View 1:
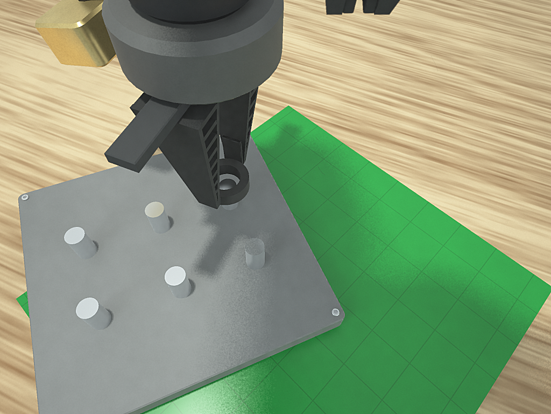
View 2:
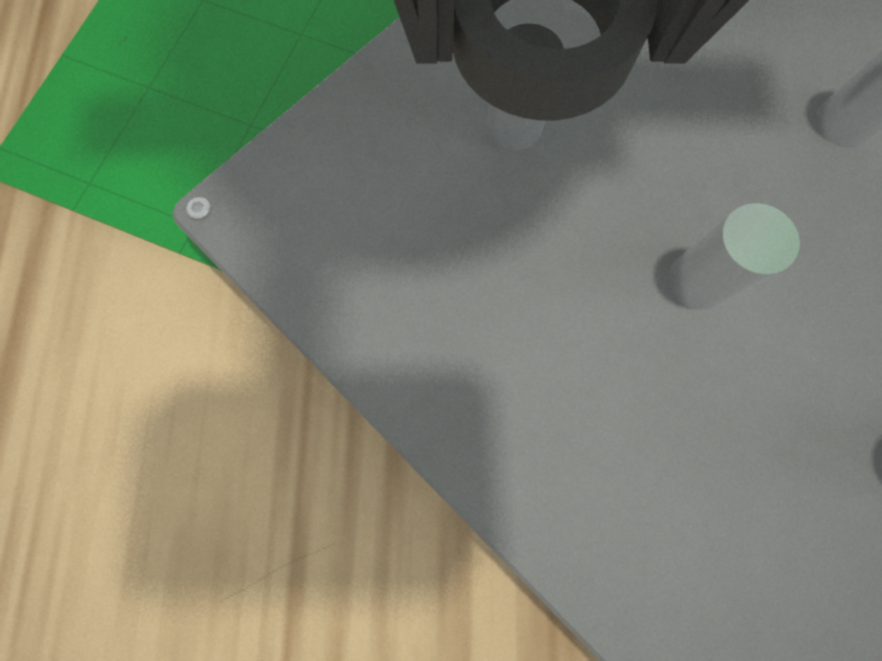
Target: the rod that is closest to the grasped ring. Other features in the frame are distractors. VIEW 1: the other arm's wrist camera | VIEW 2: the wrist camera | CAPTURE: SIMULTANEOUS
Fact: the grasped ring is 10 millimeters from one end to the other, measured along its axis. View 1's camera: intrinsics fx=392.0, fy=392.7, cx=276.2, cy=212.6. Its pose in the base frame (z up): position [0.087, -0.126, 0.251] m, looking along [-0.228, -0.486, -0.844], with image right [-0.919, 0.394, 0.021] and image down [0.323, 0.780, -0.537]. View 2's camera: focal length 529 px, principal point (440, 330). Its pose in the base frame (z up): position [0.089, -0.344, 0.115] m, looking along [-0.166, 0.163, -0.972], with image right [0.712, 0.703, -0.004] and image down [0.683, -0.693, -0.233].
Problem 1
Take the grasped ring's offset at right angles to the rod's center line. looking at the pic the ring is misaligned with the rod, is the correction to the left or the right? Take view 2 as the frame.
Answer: to the left
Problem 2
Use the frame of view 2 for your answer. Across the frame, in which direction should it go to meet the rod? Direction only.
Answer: left
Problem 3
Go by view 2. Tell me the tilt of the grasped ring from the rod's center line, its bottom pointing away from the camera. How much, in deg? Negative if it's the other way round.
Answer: 0
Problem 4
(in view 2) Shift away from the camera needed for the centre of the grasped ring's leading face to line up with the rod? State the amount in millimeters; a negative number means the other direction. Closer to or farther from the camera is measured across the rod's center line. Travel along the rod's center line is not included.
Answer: -0.6
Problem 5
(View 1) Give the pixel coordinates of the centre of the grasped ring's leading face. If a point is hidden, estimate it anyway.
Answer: (226, 185)
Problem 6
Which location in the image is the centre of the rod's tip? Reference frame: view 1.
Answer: (227, 185)
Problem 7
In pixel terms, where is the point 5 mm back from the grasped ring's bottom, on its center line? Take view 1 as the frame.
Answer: (225, 181)
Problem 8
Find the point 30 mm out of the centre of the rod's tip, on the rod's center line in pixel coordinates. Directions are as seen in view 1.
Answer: (223, 156)
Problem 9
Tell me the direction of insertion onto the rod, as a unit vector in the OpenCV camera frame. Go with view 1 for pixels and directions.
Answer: [-0.02, 0.54, 0.84]
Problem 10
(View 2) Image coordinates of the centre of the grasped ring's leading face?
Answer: (542, 41)
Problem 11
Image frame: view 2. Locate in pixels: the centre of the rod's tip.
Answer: (529, 52)
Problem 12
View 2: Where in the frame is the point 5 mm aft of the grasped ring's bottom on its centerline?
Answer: (548, 18)
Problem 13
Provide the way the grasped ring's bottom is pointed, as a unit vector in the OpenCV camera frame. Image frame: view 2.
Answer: [0.00, 0.23, 0.97]
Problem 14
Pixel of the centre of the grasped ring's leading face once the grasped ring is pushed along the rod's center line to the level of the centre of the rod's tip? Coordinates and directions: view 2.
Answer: (540, 51)
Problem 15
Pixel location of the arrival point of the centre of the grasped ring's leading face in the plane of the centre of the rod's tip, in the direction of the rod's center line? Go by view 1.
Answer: (226, 187)
